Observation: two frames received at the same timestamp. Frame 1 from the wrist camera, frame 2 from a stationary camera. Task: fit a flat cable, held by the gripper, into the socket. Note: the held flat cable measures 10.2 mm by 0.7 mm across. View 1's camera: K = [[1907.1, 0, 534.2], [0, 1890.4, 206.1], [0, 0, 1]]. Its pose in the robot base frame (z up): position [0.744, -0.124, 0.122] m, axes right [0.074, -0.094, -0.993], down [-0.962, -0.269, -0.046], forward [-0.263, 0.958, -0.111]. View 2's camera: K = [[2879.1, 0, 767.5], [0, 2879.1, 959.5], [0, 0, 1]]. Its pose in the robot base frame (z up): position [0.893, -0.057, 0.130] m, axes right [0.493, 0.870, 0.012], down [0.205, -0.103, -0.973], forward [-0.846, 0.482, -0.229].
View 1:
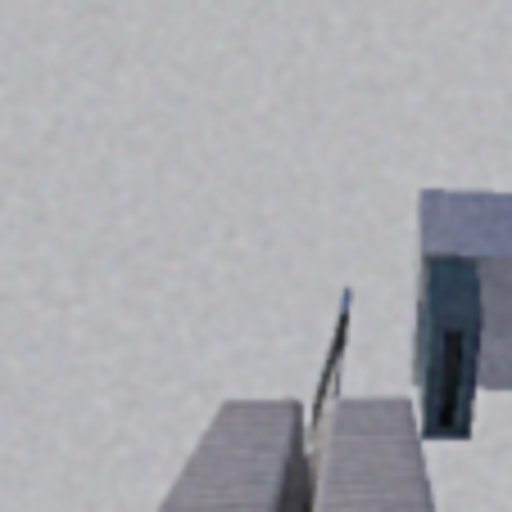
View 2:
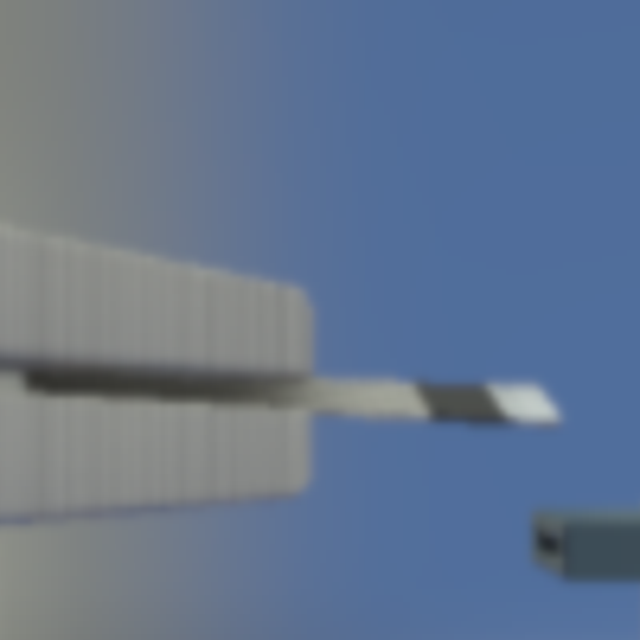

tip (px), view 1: (334, 334)
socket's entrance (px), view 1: (451, 381)
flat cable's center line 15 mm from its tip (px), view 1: (322, 431)
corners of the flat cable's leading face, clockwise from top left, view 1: (344, 287), (351, 289), (324, 379), (317, 377)
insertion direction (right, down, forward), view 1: [-0.07, -0.50, 0.86]
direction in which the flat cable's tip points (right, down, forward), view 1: [-0.03, -0.49, 0.87]
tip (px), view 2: (548, 407)
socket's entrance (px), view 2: (546, 544)
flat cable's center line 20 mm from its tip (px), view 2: (289, 395)
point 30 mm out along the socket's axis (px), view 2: (167, 549)
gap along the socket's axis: 0.8 mm
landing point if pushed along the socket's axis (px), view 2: (558, 407)
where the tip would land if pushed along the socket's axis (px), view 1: (334, 329)

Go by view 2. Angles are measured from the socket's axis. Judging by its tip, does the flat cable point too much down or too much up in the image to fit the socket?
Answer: down

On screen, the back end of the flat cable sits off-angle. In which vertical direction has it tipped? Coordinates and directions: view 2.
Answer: Up

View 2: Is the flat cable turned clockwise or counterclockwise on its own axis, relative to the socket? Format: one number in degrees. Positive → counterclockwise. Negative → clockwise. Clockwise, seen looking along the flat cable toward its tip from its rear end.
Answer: -11

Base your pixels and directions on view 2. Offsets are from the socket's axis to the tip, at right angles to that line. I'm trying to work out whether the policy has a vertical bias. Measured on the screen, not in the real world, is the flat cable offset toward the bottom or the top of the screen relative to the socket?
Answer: Top

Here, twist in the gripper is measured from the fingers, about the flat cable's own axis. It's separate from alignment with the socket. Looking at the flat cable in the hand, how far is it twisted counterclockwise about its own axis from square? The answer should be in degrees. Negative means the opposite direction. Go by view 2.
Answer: -17

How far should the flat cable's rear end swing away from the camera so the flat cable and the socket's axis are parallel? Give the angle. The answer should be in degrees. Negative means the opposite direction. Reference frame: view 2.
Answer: 0

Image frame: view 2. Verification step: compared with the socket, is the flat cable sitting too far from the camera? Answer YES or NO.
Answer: NO

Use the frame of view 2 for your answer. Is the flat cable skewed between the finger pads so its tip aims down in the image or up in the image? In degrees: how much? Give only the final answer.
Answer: 0°
